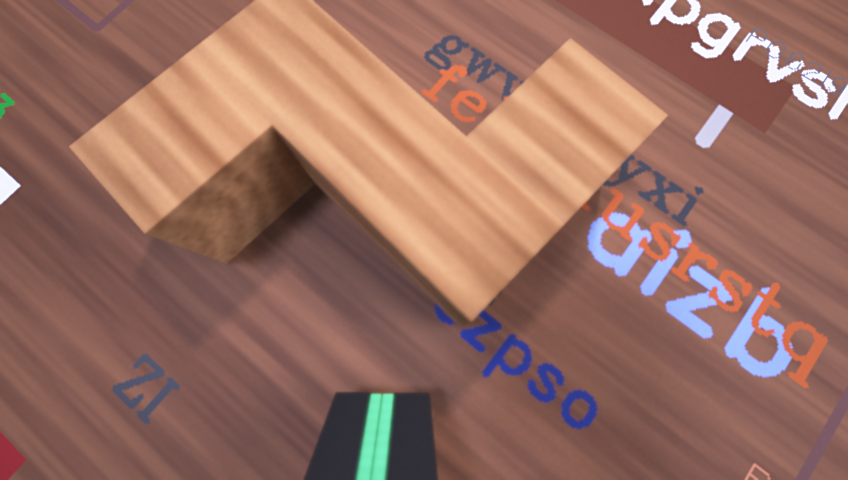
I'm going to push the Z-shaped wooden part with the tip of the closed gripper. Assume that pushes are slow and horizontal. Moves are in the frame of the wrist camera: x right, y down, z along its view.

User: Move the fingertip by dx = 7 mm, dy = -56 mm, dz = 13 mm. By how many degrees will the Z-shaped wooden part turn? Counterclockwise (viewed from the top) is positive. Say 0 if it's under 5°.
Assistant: 34

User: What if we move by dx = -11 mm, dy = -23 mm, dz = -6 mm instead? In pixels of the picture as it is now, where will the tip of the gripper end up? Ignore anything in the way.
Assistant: (326, 323)

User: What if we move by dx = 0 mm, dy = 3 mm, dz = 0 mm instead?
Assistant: (383, 433)
